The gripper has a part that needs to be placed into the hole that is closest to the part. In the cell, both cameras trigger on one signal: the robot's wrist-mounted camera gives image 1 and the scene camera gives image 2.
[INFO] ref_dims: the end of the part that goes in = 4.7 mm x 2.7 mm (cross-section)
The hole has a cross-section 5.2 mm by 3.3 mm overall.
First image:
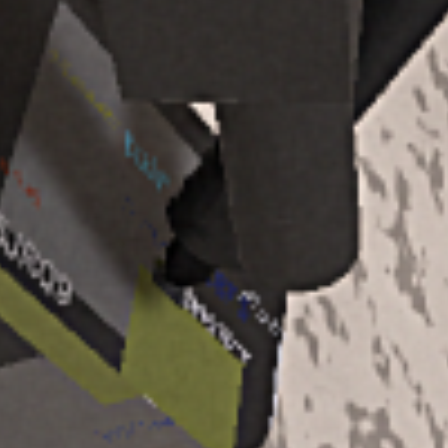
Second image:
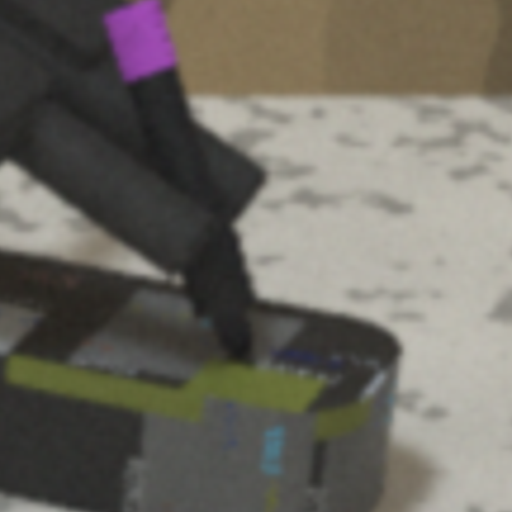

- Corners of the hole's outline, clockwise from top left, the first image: (156,254), (186,284), (182,311), (151,281)
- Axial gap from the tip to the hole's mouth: 0.7 mm
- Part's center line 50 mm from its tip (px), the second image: (139,35)
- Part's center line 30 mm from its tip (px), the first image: (346,66)
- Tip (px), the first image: (174,280)
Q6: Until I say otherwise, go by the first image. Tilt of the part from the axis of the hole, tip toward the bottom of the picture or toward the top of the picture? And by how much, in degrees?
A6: Down, 25°
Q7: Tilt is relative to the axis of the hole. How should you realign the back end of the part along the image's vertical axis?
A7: Tilt it down
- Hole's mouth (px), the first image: (169,282)
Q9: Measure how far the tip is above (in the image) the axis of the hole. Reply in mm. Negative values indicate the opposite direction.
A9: 0.1
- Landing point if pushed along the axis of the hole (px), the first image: (168,282)
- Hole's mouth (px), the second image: (242,361)
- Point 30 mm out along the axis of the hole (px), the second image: (262,171)
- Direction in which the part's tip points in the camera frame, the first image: [-0.57, 0.66, 0.48]
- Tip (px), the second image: (241,356)
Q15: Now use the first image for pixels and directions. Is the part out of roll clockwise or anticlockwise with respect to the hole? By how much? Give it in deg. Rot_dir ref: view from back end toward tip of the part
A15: Can't tell exactly from this view: probably between 7° clockwise and 31° anticlockwise. I'd look again from closer, or from another side.
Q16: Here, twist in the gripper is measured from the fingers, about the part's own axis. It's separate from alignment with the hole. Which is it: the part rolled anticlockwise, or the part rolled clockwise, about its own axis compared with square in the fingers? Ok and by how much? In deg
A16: Hard to tell from this view: somewhere between 6° clockwise and 32° anticlockwise. I'd look again from closer, or from another side.
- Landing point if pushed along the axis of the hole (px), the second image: (241,360)
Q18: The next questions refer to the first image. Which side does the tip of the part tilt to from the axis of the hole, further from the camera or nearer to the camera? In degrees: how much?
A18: Further, 14°
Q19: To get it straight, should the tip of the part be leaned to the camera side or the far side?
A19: Lean it 14° to the camera side.
